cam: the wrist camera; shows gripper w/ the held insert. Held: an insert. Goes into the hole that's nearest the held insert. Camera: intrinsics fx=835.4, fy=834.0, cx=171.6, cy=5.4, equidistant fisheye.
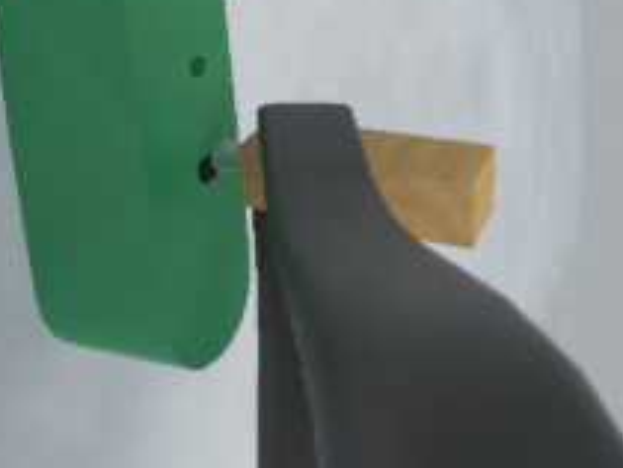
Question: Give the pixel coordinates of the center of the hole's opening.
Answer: [208, 167]
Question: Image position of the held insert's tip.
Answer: [220, 153]
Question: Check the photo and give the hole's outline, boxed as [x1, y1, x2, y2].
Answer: [198, 152, 218, 184]
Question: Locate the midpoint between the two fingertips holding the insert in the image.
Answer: [299, 152]
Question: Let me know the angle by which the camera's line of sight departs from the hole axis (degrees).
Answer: 61
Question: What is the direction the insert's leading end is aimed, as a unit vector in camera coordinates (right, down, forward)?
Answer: [-0.81, -0.06, 0.59]
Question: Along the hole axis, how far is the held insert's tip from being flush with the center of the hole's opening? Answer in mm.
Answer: 1.2 mm
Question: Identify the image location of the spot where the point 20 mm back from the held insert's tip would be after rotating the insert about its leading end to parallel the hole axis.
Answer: [349, 158]
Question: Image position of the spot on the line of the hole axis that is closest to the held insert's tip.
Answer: [216, 168]
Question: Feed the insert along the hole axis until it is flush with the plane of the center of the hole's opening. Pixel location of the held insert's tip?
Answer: [212, 153]
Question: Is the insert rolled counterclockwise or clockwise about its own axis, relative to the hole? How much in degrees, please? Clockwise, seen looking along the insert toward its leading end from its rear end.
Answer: Hard to tell from this view: probably between 12° clockwise and 26° counterclockwise. I'd look again from closer, or from another side.
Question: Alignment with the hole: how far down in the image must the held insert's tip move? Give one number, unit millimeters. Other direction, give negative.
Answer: 2.2
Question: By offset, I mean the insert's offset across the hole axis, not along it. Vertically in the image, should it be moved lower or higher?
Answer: Lower
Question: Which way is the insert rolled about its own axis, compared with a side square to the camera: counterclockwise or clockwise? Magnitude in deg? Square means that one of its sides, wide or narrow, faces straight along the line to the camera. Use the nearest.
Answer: Hard to tell from this view: somewhere between 16° counterclockwise and 54° counterclockwise. I'd look again from closer, or from another side.
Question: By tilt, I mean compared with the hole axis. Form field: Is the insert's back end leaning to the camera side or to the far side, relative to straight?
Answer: The back end leans 3° to the camera side.
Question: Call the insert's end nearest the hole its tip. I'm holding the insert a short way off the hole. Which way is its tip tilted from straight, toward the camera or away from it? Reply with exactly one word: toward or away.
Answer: away
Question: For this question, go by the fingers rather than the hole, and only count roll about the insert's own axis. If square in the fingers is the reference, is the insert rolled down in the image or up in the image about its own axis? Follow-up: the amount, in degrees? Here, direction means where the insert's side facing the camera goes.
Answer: Can't tell exactly from this view: probably between 7° up and 31° down. I'd look again from closer, or from another side.
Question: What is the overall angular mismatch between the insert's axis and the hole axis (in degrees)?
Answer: 7
